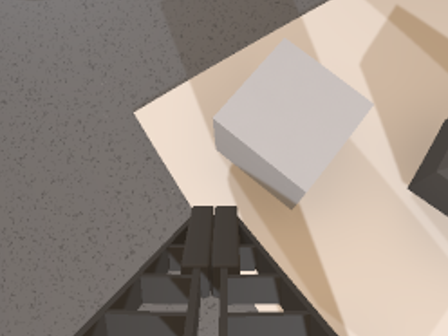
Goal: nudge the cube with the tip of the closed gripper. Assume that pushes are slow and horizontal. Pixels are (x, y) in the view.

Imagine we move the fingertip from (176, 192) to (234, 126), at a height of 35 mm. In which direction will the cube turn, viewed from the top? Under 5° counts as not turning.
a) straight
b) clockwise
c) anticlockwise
b
